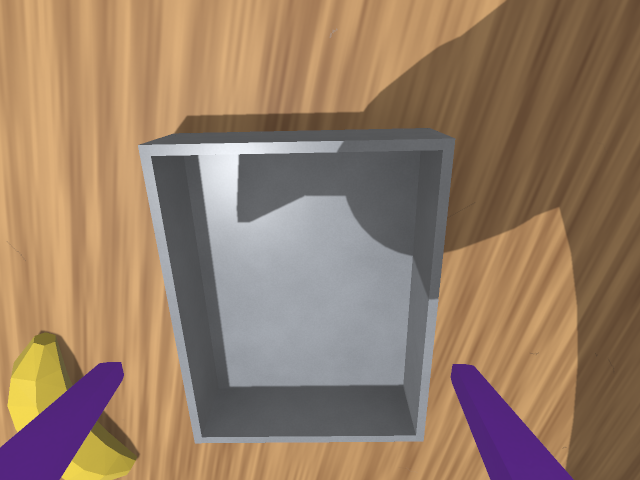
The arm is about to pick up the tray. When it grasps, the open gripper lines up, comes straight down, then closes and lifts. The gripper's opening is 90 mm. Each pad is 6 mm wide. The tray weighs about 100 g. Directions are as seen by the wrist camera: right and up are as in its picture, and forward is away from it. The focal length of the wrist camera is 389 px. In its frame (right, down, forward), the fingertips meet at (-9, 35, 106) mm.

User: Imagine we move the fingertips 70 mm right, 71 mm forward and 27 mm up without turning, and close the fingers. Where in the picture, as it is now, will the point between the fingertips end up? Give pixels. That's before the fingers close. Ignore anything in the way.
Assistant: (452, 257)

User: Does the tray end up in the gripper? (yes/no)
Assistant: yes

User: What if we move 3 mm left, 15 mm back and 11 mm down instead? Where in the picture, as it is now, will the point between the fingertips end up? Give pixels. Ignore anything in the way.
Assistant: (266, 437)

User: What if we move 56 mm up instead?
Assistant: (286, 166)

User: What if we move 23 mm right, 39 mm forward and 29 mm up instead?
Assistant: (355, 258)

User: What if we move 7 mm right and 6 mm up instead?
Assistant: (311, 347)

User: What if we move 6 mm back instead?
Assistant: (284, 377)

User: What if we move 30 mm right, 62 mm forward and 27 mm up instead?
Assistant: (368, 259)

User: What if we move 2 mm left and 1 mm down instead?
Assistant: (277, 373)
